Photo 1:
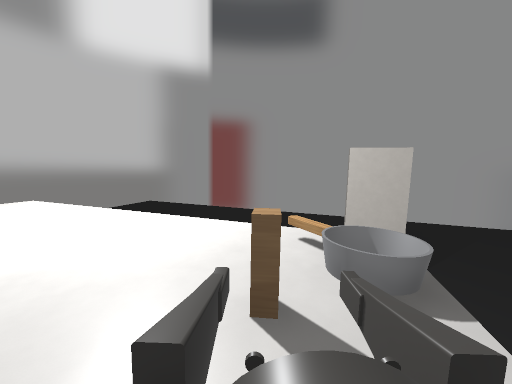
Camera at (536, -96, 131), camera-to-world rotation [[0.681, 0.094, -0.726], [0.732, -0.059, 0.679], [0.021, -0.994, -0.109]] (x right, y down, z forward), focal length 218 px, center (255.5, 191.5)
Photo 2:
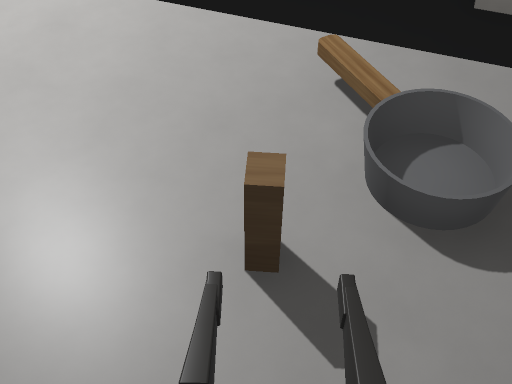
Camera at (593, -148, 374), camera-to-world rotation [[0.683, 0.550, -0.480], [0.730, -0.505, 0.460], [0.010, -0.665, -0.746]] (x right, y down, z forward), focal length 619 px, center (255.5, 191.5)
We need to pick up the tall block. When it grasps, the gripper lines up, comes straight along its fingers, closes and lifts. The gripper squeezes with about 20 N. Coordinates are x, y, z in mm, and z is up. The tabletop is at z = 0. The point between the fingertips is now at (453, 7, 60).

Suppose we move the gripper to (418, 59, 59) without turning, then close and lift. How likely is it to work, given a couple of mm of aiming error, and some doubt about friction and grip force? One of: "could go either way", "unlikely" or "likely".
could go either way
